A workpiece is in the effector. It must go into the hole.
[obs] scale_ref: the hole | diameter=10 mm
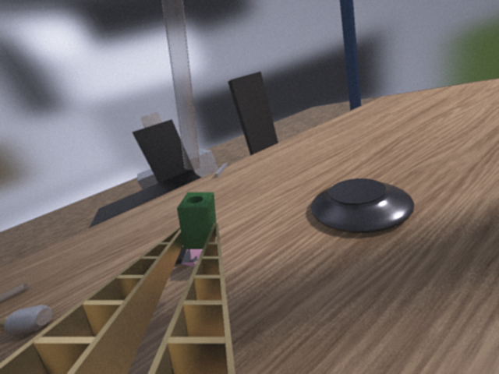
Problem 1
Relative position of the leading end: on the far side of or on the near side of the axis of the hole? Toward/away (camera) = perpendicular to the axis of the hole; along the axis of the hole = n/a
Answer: near side
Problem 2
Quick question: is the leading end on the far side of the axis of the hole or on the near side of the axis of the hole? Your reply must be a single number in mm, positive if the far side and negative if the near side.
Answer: -2.2
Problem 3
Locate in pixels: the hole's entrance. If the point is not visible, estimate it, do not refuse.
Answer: [195, 199]
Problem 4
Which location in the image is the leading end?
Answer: [192, 167]
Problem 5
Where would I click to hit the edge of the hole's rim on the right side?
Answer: [203, 198]
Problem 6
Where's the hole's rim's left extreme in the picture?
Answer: [187, 200]
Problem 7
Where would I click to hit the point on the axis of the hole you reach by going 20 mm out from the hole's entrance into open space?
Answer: [191, 169]
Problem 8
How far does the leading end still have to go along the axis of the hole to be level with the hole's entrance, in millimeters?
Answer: 22.3 mm
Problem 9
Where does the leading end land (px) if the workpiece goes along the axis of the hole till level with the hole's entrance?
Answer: [196, 200]
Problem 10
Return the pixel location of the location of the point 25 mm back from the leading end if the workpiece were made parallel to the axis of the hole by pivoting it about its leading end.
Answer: [187, 122]
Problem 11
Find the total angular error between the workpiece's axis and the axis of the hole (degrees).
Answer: 0
